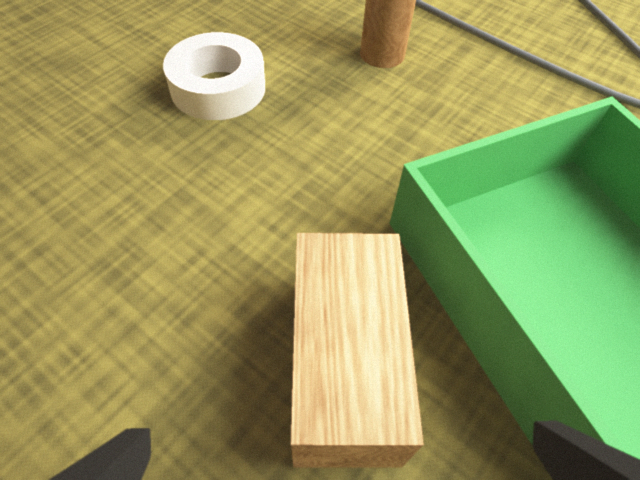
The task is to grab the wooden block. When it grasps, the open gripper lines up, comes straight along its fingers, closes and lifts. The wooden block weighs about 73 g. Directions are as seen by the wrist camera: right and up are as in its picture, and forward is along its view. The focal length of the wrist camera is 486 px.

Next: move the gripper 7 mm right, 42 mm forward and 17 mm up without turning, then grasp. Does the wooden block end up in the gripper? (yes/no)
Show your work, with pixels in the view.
Open fingertips: (217, 337) and (500, 334)
Their height above the table: 44 mm
Way in: clear.
Between the pads: nothing. They close 4 mm short of it.
Answer: no

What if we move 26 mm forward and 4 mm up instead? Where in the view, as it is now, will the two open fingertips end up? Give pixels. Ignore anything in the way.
(181, 392) and (495, 387)
